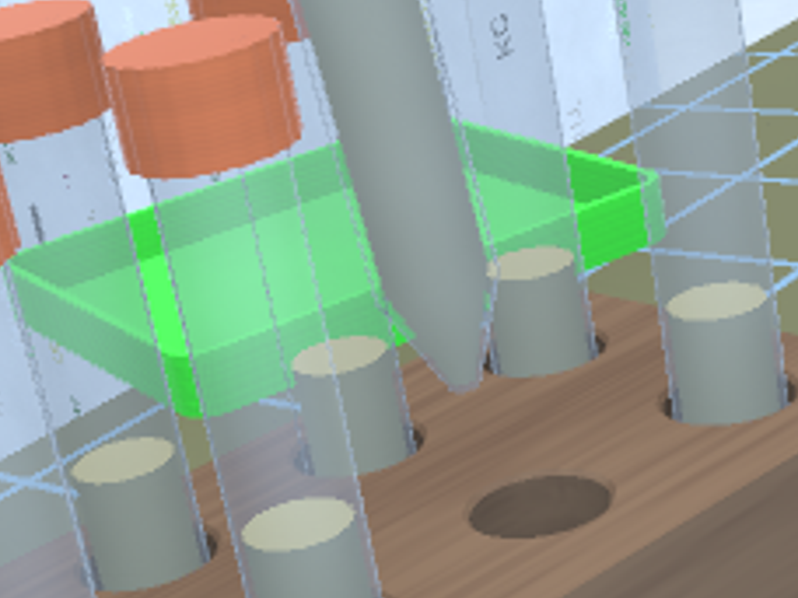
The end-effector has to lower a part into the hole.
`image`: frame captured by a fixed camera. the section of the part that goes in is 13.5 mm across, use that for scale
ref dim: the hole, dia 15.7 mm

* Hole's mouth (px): (539, 502)
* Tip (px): (464, 385)
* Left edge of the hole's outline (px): (468, 514)
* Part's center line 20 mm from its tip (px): (418, 216)
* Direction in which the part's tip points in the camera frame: [0.25, 0.86, 0.44]
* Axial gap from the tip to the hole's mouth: 14.9 mm
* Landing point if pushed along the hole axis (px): (487, 508)
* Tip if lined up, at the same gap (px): (517, 378)
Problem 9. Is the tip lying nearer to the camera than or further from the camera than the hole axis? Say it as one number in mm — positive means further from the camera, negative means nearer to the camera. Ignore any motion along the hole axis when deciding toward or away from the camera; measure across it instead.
0.7
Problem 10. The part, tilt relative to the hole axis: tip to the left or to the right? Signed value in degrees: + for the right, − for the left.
4.4
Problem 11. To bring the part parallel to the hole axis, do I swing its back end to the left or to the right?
Right
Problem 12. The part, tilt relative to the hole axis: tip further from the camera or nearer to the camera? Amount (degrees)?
Further, 2.7 degrees
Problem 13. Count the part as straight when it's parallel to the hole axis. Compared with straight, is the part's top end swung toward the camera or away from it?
The top end is swung toward the camera.
